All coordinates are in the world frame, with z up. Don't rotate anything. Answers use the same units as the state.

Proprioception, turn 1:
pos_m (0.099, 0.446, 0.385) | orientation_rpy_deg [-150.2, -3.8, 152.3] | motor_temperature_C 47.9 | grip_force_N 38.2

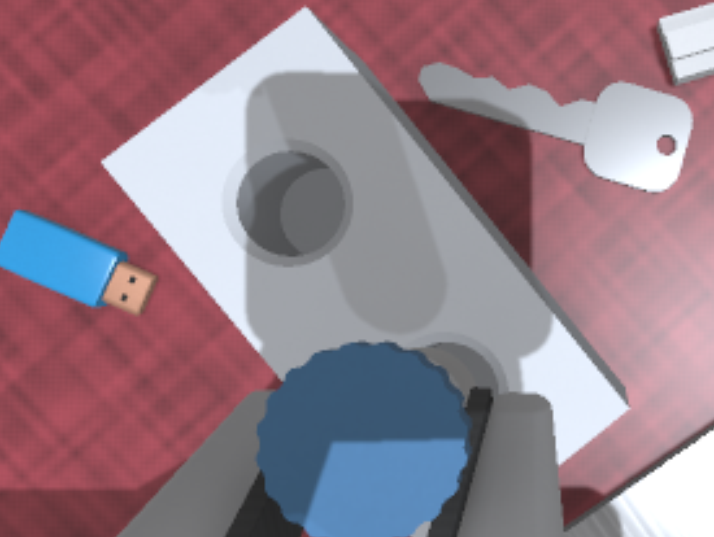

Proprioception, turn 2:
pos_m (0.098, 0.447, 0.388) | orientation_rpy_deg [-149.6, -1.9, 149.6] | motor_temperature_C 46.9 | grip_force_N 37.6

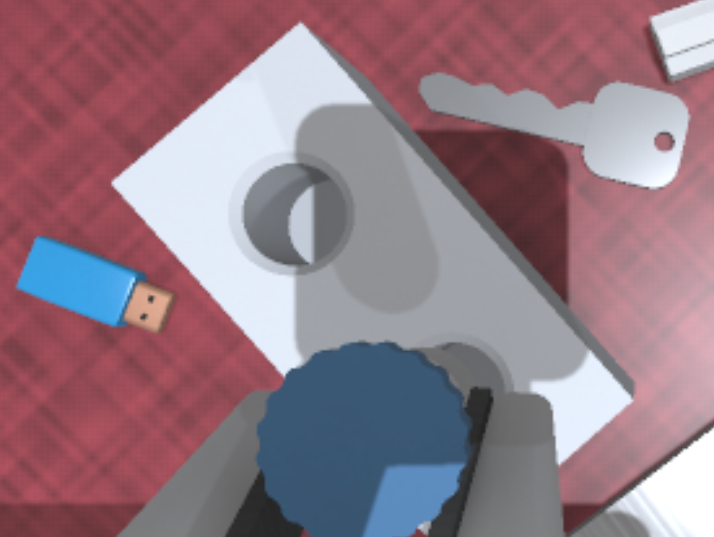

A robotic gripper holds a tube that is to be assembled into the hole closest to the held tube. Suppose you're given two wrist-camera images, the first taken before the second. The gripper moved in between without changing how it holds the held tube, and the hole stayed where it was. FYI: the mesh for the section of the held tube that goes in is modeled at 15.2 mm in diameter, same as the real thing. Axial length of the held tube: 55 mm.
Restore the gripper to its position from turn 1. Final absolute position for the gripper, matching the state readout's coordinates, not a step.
(0.099, 0.446, 0.385)
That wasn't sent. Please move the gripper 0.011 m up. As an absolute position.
(0.098, 0.447, 0.399)
